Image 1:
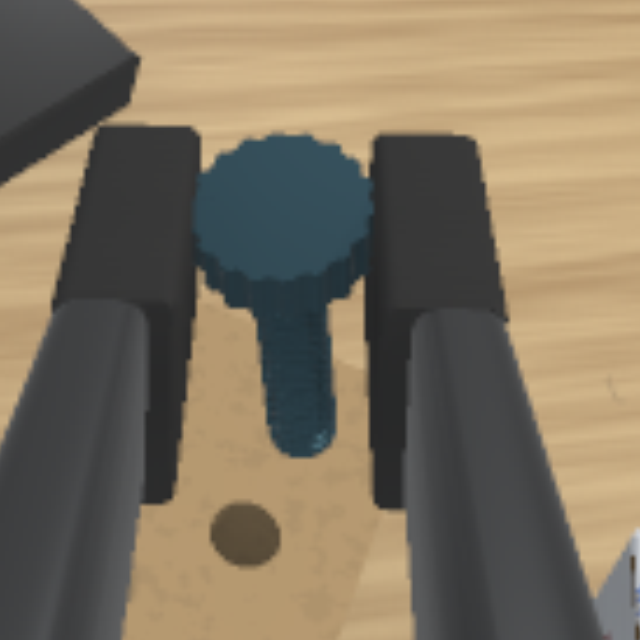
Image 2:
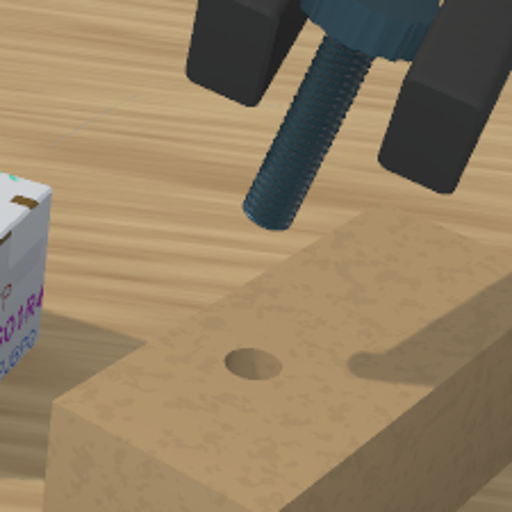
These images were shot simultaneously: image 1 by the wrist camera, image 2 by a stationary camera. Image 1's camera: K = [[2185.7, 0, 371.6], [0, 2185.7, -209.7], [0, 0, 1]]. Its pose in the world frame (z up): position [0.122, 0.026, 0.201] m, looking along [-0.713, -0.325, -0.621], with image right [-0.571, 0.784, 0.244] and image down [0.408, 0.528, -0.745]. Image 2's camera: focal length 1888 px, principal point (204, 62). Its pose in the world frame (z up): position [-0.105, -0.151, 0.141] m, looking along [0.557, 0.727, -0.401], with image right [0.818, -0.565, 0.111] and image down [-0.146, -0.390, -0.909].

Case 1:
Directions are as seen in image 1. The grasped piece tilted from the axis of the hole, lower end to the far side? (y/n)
Yes

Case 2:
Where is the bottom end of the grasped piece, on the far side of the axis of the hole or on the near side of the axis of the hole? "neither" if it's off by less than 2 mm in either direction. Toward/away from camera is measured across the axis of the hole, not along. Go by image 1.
neither
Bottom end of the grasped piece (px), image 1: (303, 430)
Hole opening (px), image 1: (245, 534)
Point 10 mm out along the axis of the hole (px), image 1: (268, 474)
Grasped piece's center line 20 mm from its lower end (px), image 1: (289, 287)
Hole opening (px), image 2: (253, 364)
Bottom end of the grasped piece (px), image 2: (266, 215)
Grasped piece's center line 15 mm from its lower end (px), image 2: (320, 106)
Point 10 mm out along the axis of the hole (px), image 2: (264, 288)
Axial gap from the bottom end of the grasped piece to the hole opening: 18.5 mm
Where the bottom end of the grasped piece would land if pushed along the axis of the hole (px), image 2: (245, 357)
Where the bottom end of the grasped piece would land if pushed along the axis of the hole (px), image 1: (257, 544)
